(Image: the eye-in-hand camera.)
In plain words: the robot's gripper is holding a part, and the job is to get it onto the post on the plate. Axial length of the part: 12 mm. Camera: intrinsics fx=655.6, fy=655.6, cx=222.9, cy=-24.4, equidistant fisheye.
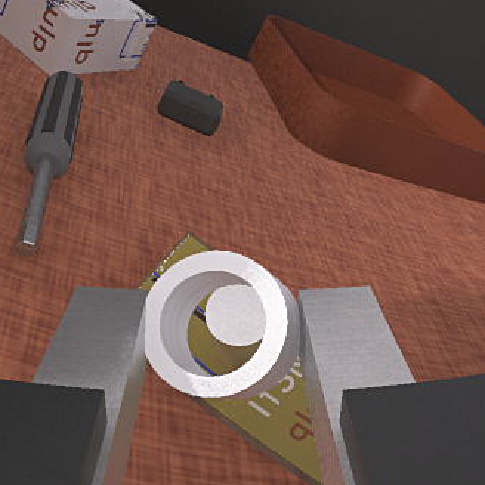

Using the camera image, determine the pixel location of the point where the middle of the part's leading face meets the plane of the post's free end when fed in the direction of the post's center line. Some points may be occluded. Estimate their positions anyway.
(238,360)

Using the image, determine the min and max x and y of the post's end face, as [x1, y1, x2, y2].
[205, 281, 274, 345]

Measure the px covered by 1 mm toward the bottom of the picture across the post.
4.3

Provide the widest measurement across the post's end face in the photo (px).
69 px

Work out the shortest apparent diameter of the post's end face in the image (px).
64 px

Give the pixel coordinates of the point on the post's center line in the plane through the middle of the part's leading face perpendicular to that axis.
(235,273)

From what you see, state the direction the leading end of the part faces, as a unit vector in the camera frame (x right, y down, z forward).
[0.31, 0.59, 0.74]

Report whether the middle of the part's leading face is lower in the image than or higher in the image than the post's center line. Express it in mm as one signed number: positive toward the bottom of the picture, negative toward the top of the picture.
10.8

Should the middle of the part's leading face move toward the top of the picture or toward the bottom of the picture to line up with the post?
Up

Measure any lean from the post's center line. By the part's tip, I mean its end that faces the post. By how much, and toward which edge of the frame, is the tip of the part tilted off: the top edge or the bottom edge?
3.7° toward the top edge

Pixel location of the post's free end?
(239,313)

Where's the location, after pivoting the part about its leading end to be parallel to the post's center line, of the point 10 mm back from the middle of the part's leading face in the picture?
(232,320)

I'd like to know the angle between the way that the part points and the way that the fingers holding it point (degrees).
42.1 degrees

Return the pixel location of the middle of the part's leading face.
(234,332)

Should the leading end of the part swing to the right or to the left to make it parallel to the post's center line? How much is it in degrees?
Left, 15.5 degrees

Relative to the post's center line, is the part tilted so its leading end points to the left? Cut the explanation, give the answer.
No

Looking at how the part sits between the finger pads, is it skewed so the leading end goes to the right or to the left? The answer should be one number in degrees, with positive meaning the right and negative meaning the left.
18.0

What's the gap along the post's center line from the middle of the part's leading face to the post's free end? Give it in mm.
Can't tell exactly from nearly end-on: roughly 24 to 40 mm. A look from the side would help.

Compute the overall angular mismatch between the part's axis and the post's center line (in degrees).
15.9 degrees
